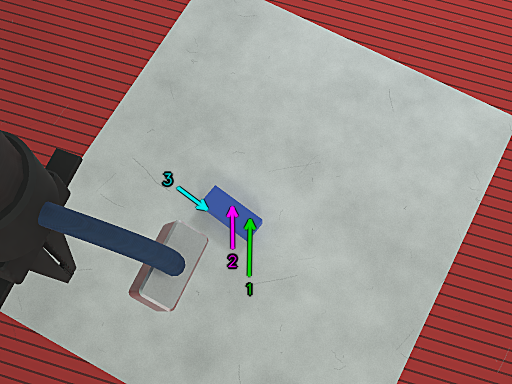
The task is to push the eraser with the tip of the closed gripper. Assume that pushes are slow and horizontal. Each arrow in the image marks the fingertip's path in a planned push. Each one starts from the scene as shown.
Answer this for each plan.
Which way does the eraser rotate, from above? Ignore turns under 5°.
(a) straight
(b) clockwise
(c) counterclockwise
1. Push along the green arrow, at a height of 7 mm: c
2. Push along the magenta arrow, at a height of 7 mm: c
